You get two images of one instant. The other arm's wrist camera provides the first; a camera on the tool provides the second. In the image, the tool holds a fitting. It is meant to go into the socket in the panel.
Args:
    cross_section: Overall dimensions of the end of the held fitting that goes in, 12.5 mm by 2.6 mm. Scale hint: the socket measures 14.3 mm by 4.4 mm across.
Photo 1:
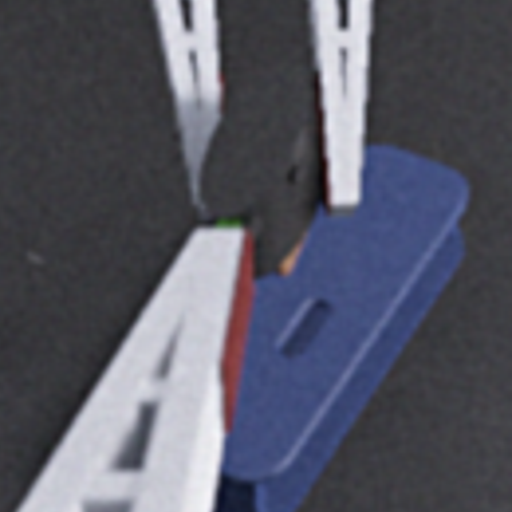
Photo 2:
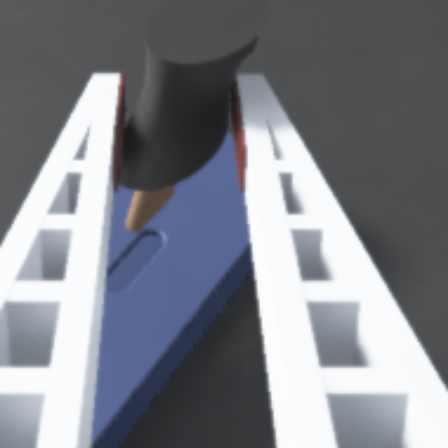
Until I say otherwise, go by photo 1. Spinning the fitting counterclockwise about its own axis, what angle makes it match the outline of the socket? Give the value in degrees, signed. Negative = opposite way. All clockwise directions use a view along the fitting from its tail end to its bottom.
-4
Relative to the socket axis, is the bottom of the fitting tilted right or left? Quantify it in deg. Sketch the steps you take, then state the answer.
Bottom at (293, 246)
30 mm back along its center line: (261, 158)
If it were straight, that would be at (289, 116)
The difference has a component of 29.2 px left
At about 6.44 px/mm, that's 29.2 / 6.44 = 4.5 mm
Its tail end leans asin(4.5 / 30) = 9° that way, so its bottom points right
Answer: Right, 9°
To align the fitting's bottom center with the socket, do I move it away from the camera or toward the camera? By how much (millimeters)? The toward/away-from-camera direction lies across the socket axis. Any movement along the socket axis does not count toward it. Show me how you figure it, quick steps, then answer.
Photo 1: bottom at (293, 246), socket at (304, 327)
Photo 2: bottom at (149, 210), socket at (134, 259)
Let g be the gap along the axis, d the offset away from photo 1's camera, and s the offset to the right in photo 1
s ≈ -1.6 mm
In photo 1 it looks 13.9 mm out along the axis: 0.64 g + 0.77 d = 13.9
In photo 2 it looks 7.7 mm out along the axis: 0.51 g - 0.86 d + 0.02 s = 7.7
Solving: g = 19.0 mm, d = 2.3 mm
Answer: Toward, 2.3 mm
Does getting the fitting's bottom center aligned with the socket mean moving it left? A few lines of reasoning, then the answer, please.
Bottom at (293, 246), socket at (304, 327)
Gap along the axis ≈ 18.9 mm
Pushed straight in, it lands at (295, 318)
Its miss has a component of 8.7 px left
Scale that way ≈ 5.6 px/mm
Offset = 8.7 / 5.6 = 1.6 mm
Answer: No
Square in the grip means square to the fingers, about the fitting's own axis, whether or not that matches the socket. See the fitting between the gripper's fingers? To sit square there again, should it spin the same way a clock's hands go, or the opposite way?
It should spin the opposite way to a clock's hands, by 29°.
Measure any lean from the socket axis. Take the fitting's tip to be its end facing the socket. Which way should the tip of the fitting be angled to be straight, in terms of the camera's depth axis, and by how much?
Toward the camera, 15°
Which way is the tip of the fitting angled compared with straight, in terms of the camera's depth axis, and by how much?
Away from the camera, 15°
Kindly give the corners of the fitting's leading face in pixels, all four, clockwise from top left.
(300, 215), (313, 219), (286, 277), (273, 273)
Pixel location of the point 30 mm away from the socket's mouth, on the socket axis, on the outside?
(302, 210)
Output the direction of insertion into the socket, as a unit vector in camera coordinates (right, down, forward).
[-0.03, 0.65, 0.76]
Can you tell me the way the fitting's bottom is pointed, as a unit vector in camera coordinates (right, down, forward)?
[0.11, 0.42, 0.90]
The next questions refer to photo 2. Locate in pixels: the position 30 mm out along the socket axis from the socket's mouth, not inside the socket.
(144, 155)
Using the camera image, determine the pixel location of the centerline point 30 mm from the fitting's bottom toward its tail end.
(199, 53)
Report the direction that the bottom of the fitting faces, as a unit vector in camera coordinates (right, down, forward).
[-0.24, 0.78, 0.58]
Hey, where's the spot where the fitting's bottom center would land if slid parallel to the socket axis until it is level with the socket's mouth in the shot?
(142, 271)
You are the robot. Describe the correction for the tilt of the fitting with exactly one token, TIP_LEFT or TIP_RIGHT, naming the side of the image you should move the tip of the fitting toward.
TIP_RIGHT
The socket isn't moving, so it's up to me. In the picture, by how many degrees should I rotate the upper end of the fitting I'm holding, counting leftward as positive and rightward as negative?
9°
